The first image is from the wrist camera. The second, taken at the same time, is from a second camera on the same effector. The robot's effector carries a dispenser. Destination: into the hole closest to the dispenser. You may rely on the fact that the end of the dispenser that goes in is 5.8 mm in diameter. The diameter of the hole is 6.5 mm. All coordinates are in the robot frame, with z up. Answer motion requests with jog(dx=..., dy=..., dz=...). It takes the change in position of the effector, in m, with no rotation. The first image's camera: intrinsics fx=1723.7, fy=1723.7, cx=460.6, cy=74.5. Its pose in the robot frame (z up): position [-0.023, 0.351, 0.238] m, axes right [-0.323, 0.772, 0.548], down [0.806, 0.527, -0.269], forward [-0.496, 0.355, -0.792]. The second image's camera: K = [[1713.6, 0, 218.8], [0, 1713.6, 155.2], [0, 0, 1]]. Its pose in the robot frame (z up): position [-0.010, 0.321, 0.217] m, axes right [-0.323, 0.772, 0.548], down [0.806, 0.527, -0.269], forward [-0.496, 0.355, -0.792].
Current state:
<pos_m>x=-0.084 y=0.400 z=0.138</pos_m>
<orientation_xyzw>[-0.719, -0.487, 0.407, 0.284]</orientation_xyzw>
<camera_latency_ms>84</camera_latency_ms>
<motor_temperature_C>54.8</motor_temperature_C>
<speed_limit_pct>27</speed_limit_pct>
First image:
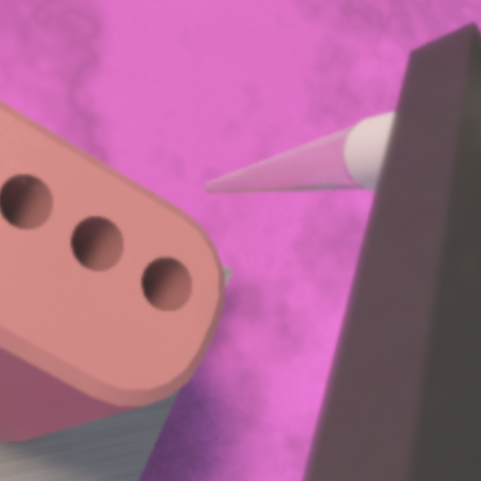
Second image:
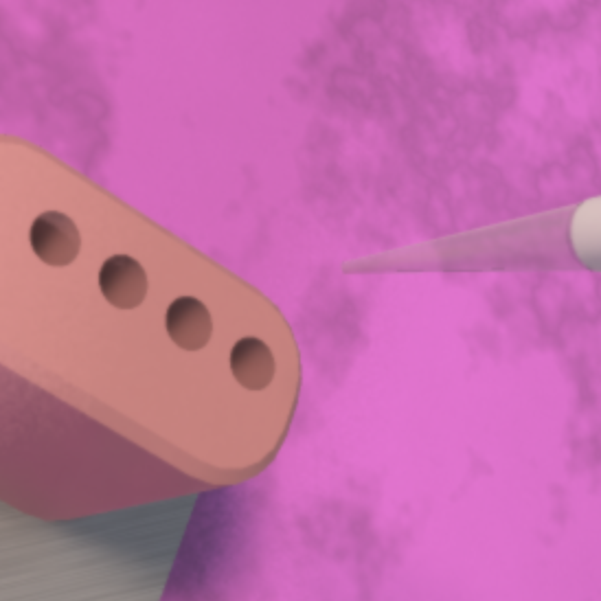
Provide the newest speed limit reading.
27%

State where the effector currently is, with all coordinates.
x=-0.084 y=0.400 z=0.138

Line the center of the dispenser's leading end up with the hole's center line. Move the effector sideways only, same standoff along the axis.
jog(dx=0.000, dy=0.000, dz=0.000)
